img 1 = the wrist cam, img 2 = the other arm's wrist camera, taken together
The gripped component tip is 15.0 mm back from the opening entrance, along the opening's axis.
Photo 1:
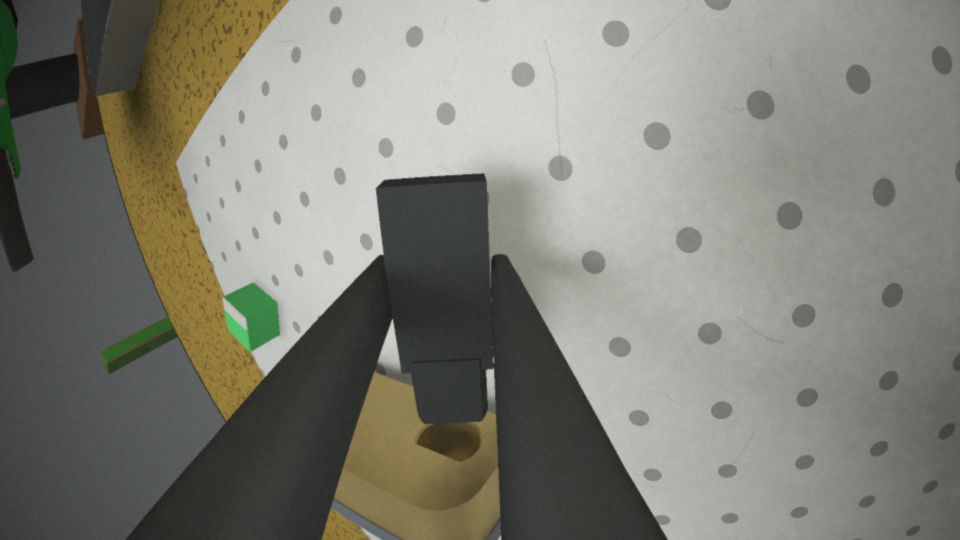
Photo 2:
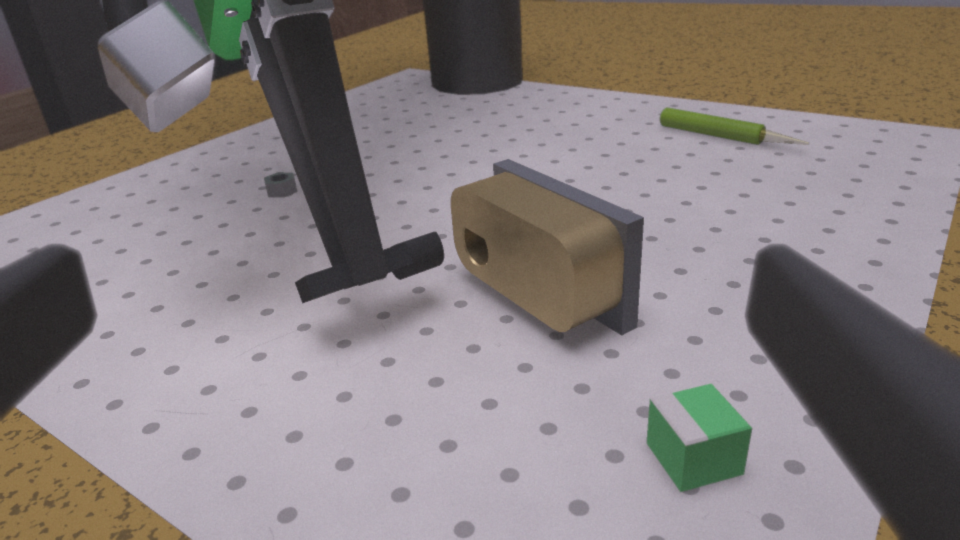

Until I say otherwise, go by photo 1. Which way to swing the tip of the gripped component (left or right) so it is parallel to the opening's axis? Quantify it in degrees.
1° right
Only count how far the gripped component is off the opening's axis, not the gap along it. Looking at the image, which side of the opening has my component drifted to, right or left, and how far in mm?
Right, 2 mm
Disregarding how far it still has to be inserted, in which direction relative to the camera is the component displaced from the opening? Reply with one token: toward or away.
toward
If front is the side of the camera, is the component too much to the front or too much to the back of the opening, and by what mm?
Too much to the front, 6 mm.
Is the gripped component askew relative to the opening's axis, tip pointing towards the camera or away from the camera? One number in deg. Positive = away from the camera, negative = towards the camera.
1
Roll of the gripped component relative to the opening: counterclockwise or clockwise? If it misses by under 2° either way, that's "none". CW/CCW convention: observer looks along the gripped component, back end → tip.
counterclockwise
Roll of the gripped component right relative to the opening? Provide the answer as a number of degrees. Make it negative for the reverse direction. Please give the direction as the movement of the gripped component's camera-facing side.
32
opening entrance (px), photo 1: (448, 439)
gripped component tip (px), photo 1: (452, 410)
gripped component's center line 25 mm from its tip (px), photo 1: (443, 316)
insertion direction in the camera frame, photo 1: [0.07, 0.93, 0.37]
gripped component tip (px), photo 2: (434, 245)
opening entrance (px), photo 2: (474, 245)
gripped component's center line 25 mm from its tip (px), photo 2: (374, 265)
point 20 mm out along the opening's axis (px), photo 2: (430, 261)
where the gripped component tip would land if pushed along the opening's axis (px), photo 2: (466, 233)
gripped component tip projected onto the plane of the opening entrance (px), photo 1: (459, 453)
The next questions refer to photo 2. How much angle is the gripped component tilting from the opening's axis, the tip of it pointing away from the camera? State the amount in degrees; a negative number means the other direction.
-1
